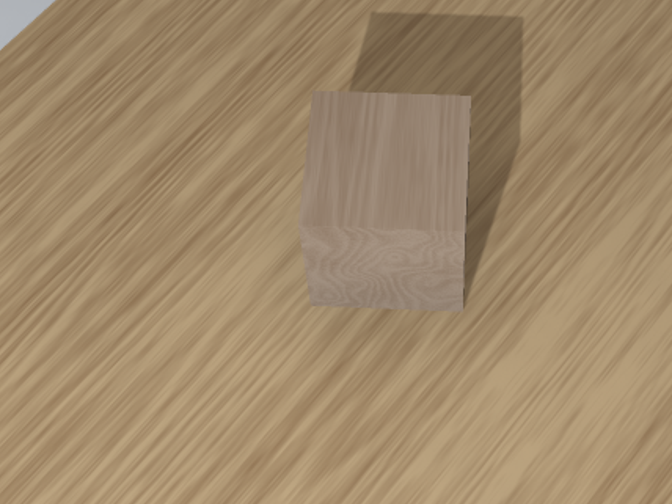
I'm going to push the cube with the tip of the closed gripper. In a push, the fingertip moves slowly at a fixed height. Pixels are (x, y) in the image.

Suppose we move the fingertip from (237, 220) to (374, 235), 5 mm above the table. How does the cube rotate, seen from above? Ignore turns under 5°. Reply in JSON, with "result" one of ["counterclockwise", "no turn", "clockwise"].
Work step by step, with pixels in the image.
In the image, it goes mostly right.
The center of mass is at (389, 203). Projected to the push's height, it's at (390, 237).
The push's line passes through the center of mass.
Pushing right, through the center of mass, slides it with almost no turn.
Answer: {"result": "no turn"}
